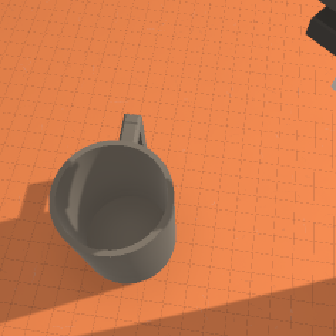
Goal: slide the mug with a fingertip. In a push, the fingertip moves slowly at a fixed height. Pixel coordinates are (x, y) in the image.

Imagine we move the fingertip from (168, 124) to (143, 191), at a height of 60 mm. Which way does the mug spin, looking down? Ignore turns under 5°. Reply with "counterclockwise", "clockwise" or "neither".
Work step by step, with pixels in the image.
In the image, it goes mostly down.
The center of mass is at (125, 212). Projected to the push's height, it's at (121, 203).
The push's line passes right of the center of mass.
Pushing down, right of the center of mass, turns it clockwise.
Answer: clockwise
